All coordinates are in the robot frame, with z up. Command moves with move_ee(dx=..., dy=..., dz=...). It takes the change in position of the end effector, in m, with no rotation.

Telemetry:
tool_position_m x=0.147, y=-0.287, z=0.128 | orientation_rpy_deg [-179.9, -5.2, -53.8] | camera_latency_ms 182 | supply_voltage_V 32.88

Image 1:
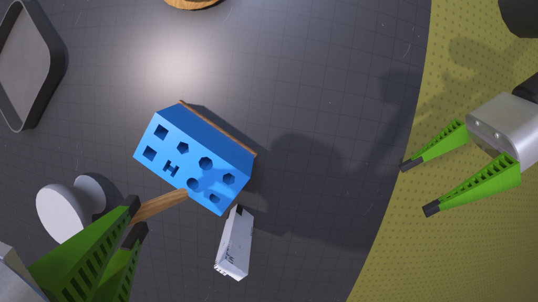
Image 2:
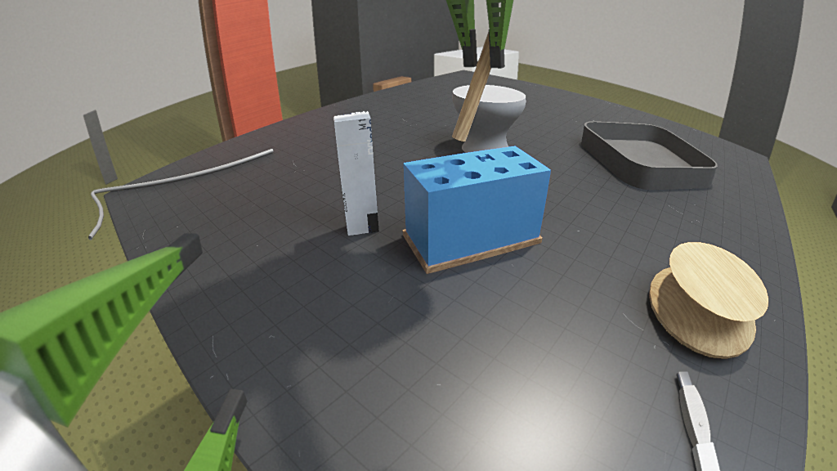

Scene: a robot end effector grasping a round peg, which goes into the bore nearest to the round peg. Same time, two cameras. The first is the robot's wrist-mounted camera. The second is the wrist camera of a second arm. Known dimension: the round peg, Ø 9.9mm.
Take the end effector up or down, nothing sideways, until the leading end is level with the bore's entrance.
move_ee(dx=0.000, dy=0.000, dz=-0.016)
